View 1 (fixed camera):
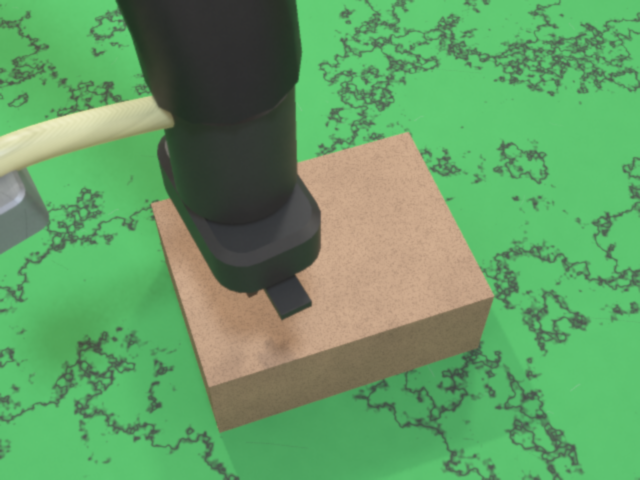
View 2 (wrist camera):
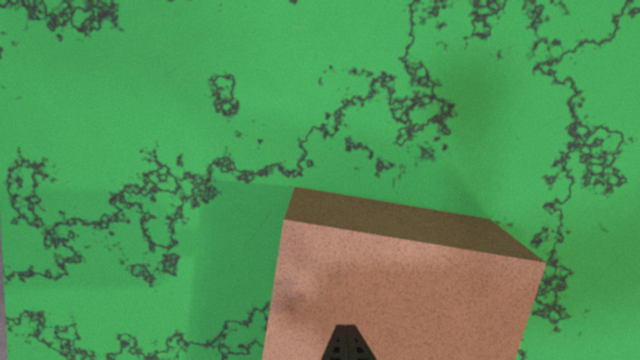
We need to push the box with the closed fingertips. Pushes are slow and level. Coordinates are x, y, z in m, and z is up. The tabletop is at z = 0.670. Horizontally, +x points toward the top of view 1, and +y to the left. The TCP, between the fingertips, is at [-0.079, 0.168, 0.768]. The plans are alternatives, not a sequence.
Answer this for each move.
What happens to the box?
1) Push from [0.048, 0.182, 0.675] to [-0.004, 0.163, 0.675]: It slides, and turns counterclockwise by about 15° (seen from above).
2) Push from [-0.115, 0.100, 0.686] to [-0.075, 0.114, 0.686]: It slides along with almost no turn.
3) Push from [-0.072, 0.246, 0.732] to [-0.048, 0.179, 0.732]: It slides along with almost no turn.
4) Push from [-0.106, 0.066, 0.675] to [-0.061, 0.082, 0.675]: It slides, and turns counterclockwise by about 15° (seen from above).
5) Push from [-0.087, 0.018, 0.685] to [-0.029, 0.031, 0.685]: It slides, and turns counterclockwise by about 20° (seen from above).
